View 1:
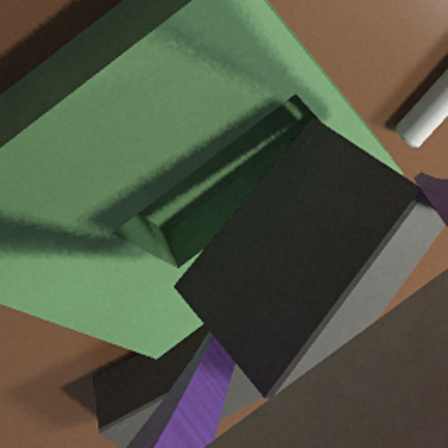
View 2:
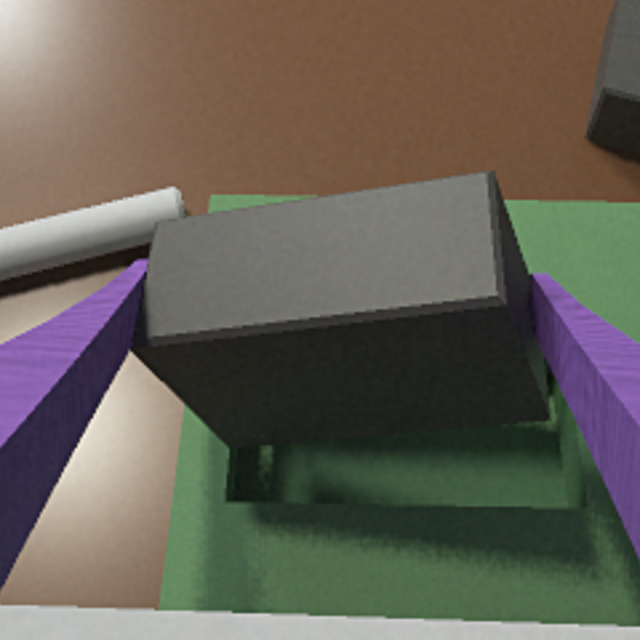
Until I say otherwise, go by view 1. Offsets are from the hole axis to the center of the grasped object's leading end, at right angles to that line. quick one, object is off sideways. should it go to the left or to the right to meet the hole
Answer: to the left
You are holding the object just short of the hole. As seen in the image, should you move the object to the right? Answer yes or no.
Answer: No
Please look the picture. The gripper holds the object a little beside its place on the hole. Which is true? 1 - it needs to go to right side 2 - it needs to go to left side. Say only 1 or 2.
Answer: 2
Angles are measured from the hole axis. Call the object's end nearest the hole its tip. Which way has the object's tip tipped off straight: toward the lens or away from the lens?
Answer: Away from the lens, by 2°.
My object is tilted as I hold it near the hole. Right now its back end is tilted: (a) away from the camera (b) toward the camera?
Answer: b
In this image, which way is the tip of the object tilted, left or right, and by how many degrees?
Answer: Left, 19 degrees
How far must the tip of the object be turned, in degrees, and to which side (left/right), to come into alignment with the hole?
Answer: 19 degrees, right
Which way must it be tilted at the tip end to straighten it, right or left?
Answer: right
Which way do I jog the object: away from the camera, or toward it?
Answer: toward
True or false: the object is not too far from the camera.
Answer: False
